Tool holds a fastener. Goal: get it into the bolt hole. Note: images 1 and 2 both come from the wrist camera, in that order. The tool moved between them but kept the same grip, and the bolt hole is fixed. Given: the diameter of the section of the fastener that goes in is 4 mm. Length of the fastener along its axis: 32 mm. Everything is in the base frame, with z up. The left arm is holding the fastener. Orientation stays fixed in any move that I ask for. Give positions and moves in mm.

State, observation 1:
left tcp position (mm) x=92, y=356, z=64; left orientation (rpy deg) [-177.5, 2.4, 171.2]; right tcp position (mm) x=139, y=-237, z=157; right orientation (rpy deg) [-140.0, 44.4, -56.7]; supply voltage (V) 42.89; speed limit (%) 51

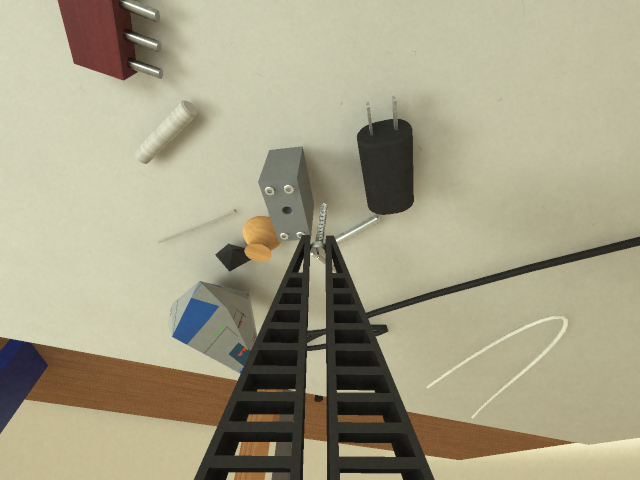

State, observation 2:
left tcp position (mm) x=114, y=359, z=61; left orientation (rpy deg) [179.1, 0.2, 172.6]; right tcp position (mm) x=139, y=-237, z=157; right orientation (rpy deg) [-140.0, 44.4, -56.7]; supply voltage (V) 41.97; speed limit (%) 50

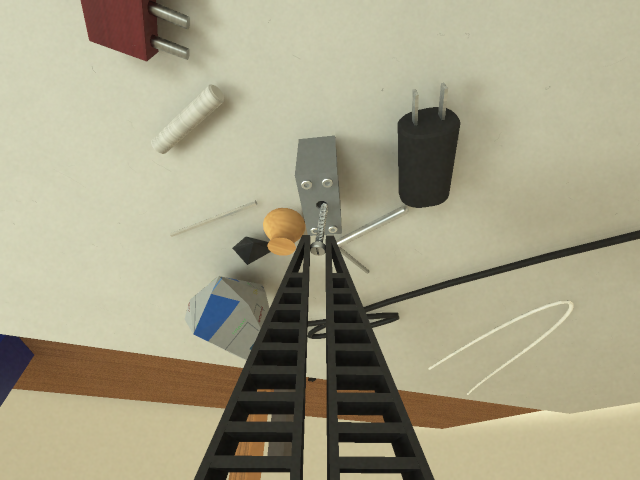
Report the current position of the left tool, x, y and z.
x=114, y=359, z=61
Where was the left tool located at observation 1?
x=92, y=356, z=64
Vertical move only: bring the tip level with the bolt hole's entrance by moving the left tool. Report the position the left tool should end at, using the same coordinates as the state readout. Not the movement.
x=114, y=359, z=61
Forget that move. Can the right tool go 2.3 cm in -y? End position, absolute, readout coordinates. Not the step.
x=139, y=-260, z=157
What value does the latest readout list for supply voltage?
41.97 V
